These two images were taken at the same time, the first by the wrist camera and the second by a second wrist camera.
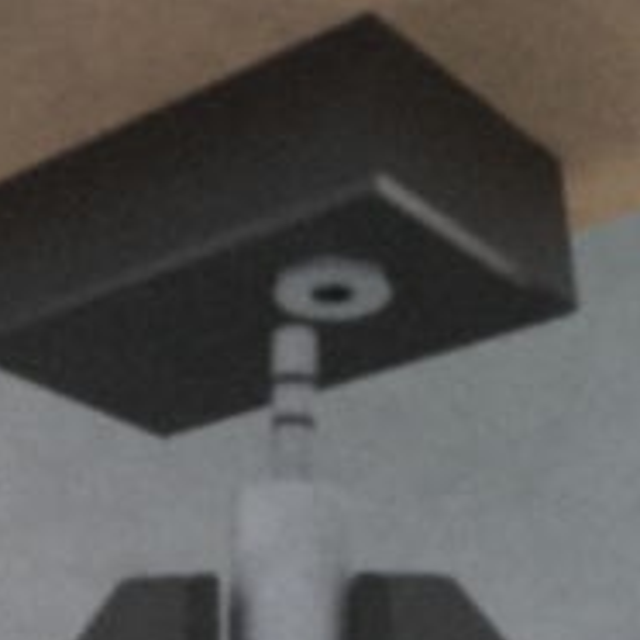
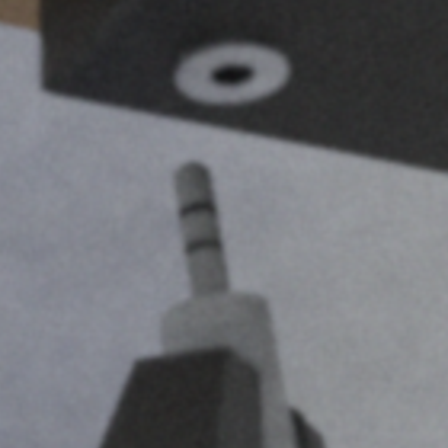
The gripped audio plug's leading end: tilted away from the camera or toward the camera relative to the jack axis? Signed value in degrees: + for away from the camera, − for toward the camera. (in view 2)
-1
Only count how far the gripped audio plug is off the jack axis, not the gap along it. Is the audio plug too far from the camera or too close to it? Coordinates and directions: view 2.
Too far from the camera, by 5.3 mm.
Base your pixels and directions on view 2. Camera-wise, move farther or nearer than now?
Nearer
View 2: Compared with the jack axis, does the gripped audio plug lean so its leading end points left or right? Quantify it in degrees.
left, 4 degrees
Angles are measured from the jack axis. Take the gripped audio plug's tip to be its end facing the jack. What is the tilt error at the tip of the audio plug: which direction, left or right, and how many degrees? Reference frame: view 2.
Left, 4°
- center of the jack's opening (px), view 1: (332, 293)
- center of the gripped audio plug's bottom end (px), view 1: (295, 330)
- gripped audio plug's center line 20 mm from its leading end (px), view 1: (291, 573)
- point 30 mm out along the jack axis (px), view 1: (344, 638)
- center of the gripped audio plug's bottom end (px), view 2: (190, 168)
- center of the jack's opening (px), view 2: (232, 74)
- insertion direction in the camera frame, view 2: [-0.06, -0.84, 0.54]
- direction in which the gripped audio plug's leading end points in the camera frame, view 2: [-0.13, -0.83, 0.53]
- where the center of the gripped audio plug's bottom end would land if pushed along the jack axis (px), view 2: (185, 107)
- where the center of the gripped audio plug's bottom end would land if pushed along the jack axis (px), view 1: (293, 262)
